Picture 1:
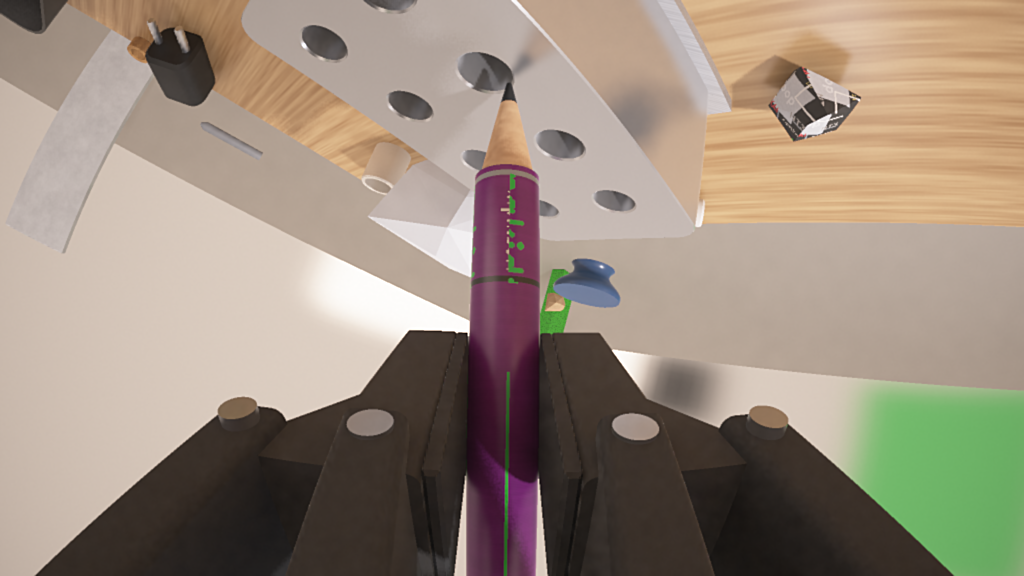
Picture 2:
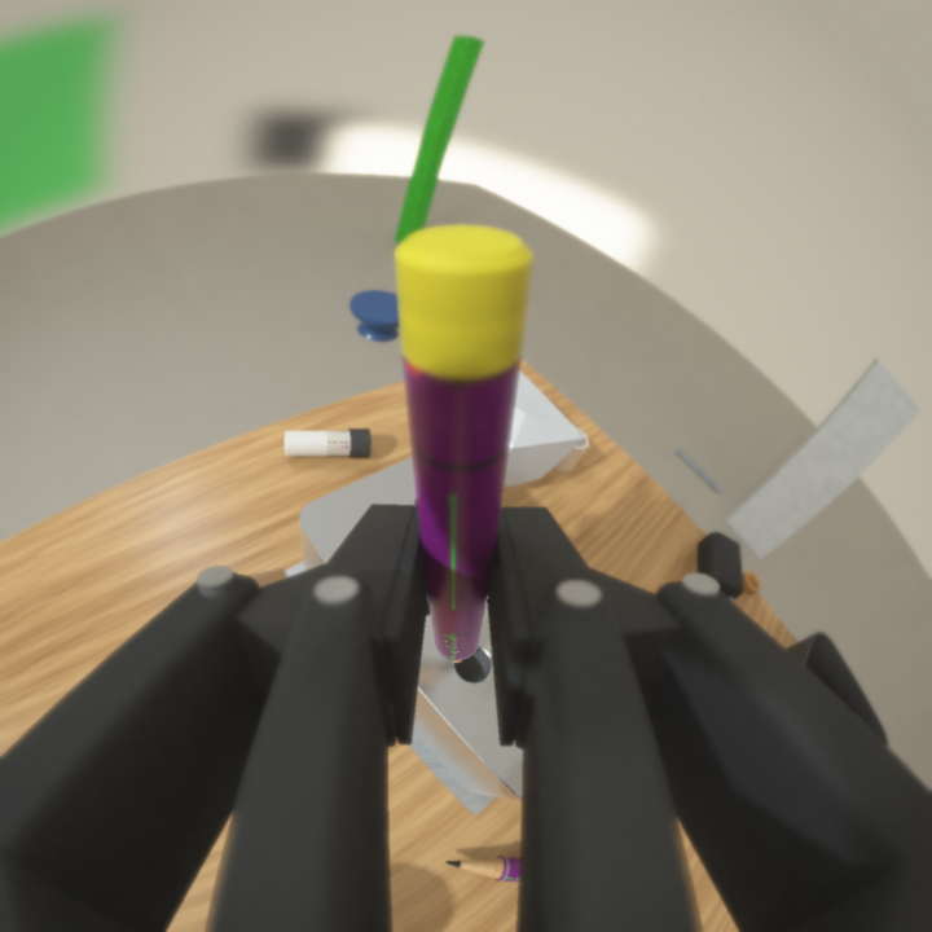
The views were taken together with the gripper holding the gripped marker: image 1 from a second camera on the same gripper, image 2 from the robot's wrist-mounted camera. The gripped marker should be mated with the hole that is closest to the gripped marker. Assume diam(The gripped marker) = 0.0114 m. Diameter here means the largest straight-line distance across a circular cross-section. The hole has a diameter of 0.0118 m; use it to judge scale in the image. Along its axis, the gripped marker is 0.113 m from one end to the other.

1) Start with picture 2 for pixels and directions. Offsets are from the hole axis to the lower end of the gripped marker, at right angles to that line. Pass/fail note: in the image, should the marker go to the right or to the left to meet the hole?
To the right

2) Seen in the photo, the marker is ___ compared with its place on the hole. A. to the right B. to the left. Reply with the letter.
B

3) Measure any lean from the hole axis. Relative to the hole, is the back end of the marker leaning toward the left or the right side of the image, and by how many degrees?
Toward the left side, 15 degrees
